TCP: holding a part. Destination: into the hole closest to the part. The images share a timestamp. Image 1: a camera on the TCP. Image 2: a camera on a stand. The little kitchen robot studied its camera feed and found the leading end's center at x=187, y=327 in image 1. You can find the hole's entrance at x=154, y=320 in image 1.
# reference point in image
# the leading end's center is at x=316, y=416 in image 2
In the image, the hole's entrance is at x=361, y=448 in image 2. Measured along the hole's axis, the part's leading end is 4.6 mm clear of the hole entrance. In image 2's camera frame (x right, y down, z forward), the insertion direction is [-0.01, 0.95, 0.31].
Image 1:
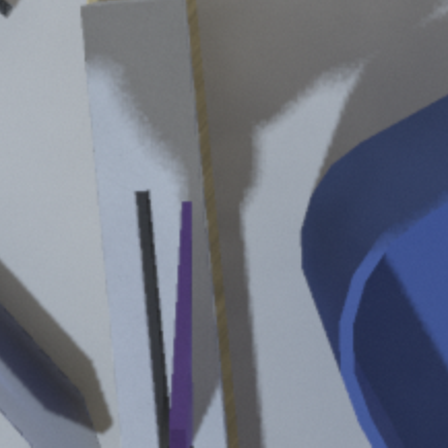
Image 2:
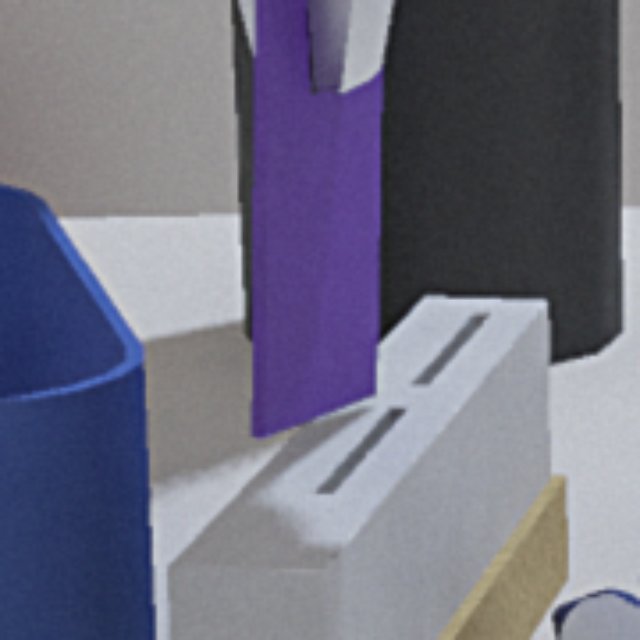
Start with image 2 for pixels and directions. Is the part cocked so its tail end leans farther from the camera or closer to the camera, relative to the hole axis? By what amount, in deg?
farther, 6°
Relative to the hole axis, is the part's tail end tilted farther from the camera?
yes
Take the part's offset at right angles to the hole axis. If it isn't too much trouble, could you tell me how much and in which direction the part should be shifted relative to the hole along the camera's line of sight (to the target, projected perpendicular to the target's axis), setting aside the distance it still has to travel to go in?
1.7 mm toward the camera
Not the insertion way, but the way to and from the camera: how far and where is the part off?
1.7 mm too far from the camera
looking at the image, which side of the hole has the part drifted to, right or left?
left
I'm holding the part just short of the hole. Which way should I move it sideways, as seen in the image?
Right.
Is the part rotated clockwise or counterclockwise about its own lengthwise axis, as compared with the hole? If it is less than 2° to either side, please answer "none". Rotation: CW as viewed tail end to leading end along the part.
clockwise
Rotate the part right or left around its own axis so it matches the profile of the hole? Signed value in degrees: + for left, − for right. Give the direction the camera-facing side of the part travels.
-5
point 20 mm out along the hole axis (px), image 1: x=149, y=365
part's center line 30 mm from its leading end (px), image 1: x=184, y=425
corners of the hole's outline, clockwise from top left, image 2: x=390, y=406, x=408, y=406, x=331, y=494, x=311, y=493
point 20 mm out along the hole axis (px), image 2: x=357, y=313
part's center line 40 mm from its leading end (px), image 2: x=319, y=139
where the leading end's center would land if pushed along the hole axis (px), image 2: x=317, y=446
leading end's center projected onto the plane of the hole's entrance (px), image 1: x=187, y=318
